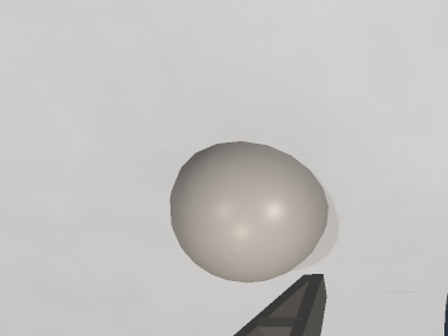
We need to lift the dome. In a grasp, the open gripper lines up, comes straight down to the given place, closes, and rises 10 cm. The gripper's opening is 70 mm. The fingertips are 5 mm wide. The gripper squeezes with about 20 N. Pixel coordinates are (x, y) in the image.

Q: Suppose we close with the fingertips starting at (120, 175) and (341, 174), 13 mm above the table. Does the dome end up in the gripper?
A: No.
